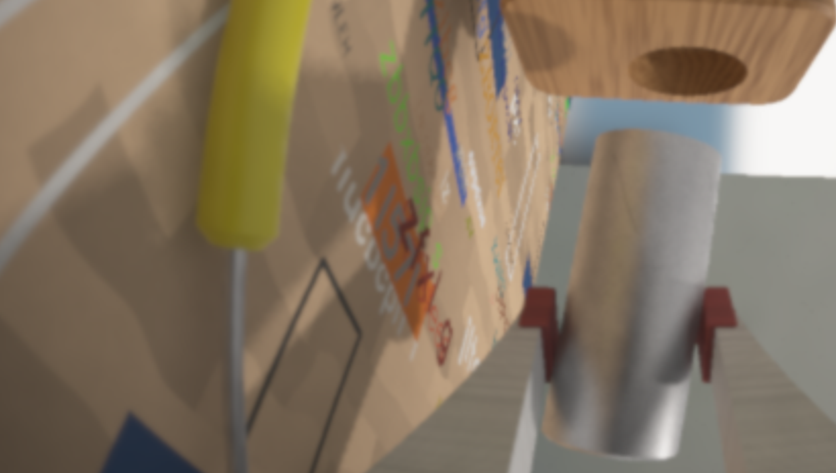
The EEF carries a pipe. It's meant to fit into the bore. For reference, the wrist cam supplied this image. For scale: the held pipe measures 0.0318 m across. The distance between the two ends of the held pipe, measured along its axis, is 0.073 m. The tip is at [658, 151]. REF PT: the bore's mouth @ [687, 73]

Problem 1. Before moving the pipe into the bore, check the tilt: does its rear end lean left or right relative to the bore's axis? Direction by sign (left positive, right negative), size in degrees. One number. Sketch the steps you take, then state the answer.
Tip at [658, 151]
50 mm back along its center line: [625, 351]
If it were straight, that would be at [649, 354]
The difference has a component of 24.3 px left
At about 4.3 px/mm, that's 24.3 / 4.3 = 5.7 mm
Its rear end leans asin(5.7 / 50) = 7° that way, so its tip points right
Answer: 7
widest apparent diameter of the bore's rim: 120 px
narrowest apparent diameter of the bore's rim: 50 px
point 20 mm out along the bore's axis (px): [686, 144]
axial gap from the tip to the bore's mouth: 22.9 mm
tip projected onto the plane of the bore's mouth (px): [661, 68]
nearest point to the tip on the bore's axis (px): [686, 155]
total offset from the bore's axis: 7.6 mm
